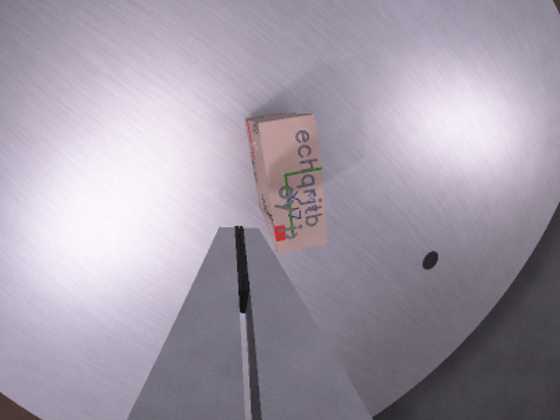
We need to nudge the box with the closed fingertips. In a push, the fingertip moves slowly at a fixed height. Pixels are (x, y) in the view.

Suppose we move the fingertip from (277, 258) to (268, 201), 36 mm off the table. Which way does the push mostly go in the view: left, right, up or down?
up

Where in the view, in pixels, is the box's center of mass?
(281, 171)

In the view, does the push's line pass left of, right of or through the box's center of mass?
Left of it

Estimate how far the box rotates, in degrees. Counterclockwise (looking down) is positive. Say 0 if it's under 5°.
-13
